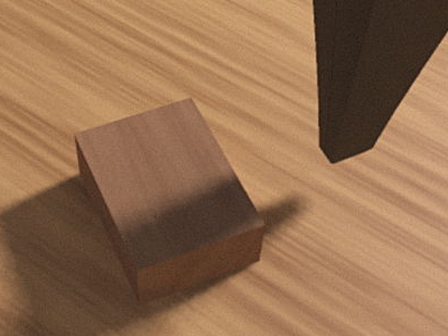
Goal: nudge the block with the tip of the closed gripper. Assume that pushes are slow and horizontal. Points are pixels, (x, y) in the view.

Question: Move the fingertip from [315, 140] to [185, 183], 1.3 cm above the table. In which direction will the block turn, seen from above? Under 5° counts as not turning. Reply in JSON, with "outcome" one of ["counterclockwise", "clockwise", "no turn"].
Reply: {"outcome": "no turn"}
